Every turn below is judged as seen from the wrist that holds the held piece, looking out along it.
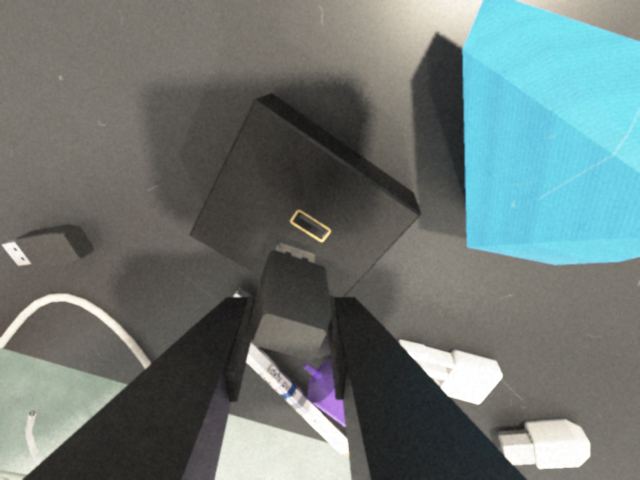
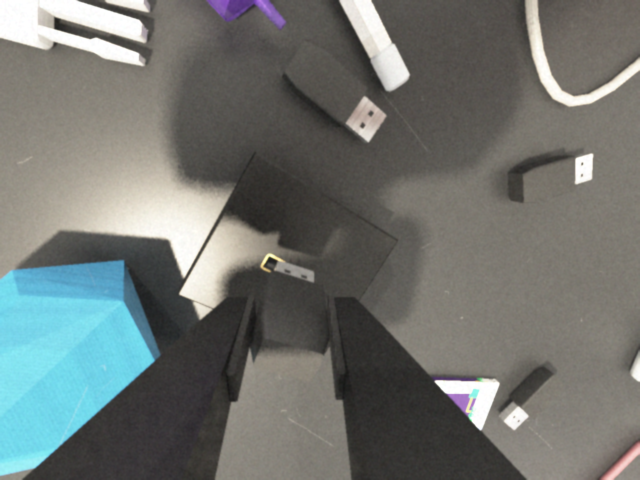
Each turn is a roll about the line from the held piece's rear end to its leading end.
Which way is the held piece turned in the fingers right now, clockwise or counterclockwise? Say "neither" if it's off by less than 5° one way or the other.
Clockwise
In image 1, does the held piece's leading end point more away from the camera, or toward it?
Away
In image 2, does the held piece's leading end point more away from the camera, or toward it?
Away
